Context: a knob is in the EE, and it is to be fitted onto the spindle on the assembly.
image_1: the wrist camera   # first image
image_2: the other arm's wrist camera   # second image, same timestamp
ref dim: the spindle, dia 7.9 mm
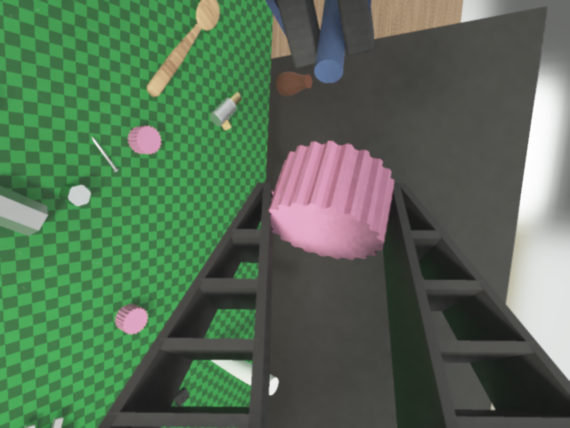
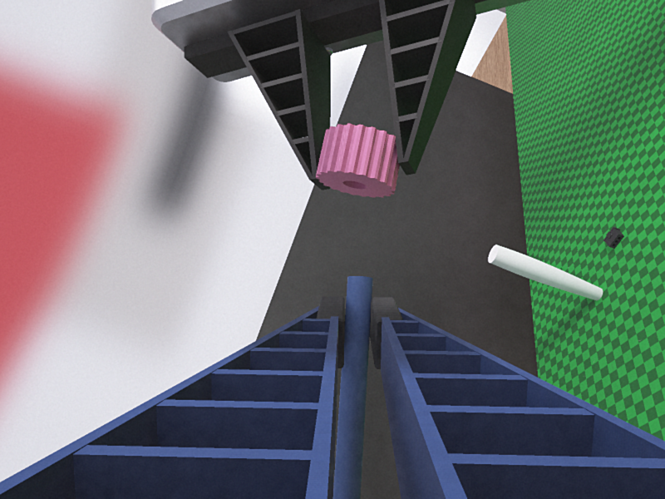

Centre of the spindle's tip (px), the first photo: [328, 71]
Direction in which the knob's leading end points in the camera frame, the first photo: [0.28, -0.86, 0.43]
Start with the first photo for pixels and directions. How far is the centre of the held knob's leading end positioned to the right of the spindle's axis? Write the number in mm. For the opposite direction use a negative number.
5.0
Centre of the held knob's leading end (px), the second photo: [355, 185]
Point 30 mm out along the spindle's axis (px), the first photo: [318, 160]
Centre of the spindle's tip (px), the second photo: [360, 277]
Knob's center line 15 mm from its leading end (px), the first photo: [323, 232]
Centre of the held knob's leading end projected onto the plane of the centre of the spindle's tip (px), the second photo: [348, 279]
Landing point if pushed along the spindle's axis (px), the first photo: [345, 84]
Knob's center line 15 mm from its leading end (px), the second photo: [363, 142]
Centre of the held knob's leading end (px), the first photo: [337, 177]
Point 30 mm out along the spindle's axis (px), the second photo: [366, 185]
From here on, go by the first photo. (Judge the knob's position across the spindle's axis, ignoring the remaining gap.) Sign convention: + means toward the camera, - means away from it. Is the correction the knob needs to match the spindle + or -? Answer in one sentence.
The correction is +.
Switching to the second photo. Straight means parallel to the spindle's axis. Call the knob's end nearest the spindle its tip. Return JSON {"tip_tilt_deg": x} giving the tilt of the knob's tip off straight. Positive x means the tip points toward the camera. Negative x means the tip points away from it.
{"tip_tilt_deg": -2}
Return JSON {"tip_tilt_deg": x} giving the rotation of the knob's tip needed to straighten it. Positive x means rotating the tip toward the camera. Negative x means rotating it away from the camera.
{"tip_tilt_deg": 2}
